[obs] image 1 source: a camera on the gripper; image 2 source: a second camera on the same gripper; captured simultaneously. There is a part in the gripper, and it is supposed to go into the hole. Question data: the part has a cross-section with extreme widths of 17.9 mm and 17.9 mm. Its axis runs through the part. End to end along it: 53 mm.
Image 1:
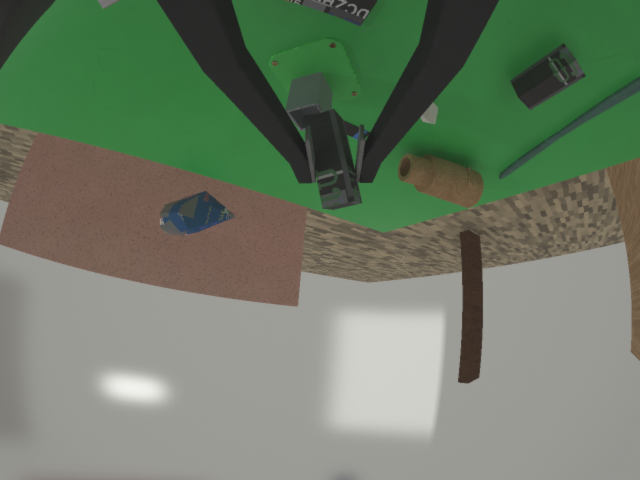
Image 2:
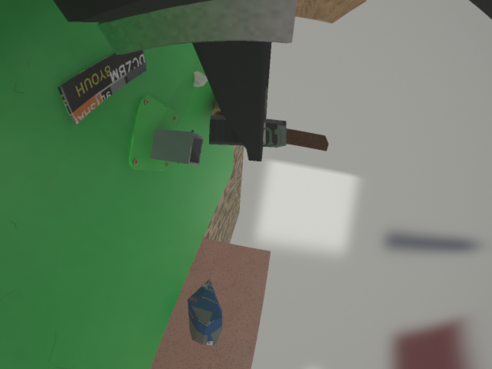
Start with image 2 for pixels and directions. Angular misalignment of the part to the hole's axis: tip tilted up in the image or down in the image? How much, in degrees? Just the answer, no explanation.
down, 5°
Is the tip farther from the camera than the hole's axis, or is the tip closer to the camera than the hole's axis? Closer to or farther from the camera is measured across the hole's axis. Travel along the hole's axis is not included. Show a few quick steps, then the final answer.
Image 2: tip at (210, 130), hole at (196, 149)
Image 1: tip at (324, 118), hole at (308, 118)
Let g be the gap along the axis, d the offset away from image 2's camera, and s the offset downward in image 2
s ≈ -15.0 mm
In image 2 it looks 7.2 mm out along the axis: 0.93 g + 0.36 d + 0.02 s = 7.2
In image 1 it looks 9.4 mm across the axis (right is positive): 0.59 d - 0.81 s = 9.4
Solving: g = 9.9 mm, d = -4.7 mm
So: closer
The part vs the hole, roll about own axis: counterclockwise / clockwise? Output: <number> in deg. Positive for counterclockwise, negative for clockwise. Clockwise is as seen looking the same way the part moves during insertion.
1
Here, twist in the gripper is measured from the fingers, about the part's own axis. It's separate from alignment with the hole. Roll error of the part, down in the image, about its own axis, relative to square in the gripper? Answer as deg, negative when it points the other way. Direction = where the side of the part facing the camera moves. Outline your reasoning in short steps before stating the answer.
Across its tip, its midline runs from (209, 143) to (210, 118)
Square in the fingers, that would run from (209, 141) to (210, 119)
So it's rolled about 18° down in the image
So: 18
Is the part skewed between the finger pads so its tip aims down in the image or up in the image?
down
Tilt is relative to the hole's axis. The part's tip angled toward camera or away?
toward
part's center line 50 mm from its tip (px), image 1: (342, 200)
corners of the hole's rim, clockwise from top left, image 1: (288, 112), (315, 105), (326, 124), (301, 129)
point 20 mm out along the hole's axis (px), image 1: (305, 142)
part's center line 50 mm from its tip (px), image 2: (277, 134)
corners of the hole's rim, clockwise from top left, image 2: (194, 135), (202, 139), (198, 163), (189, 161)
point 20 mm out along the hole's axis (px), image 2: (222, 153)
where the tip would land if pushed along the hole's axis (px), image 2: (197, 129)
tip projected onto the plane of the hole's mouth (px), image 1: (325, 107)
